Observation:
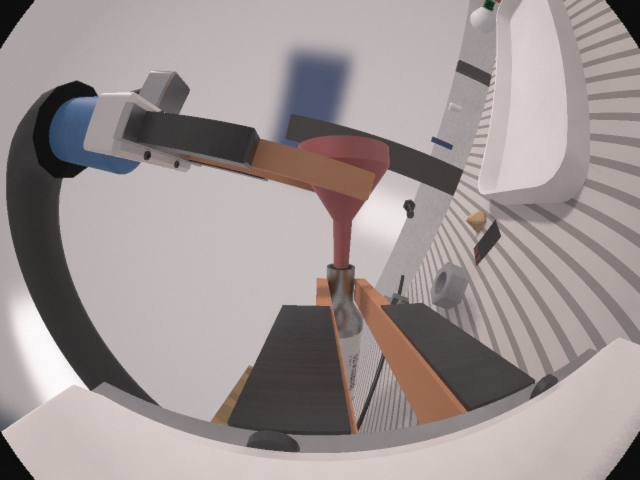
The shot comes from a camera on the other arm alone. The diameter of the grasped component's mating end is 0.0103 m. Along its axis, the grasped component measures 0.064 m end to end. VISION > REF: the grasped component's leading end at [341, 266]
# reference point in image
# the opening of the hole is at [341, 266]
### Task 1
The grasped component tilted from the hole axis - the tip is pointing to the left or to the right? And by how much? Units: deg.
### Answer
0°
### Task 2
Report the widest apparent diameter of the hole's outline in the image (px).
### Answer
23
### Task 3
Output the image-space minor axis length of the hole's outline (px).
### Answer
6
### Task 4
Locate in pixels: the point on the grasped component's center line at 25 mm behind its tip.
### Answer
[342, 220]
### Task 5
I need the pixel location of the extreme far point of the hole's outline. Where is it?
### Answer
[341, 263]
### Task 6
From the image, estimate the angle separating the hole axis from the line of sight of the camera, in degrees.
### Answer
75
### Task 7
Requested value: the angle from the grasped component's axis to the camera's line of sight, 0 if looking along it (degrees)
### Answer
75
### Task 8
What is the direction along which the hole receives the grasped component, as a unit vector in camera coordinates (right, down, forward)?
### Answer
[-0.02, 0.99, 0.16]
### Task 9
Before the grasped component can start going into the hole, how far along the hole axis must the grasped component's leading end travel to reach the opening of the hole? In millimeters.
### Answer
0.1 mm
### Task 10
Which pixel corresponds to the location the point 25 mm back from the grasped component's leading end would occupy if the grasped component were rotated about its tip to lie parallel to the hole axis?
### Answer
[342, 220]
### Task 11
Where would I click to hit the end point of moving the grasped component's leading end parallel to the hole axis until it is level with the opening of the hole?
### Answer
[341, 266]
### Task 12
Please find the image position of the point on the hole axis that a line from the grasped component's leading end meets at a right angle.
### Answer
[341, 266]
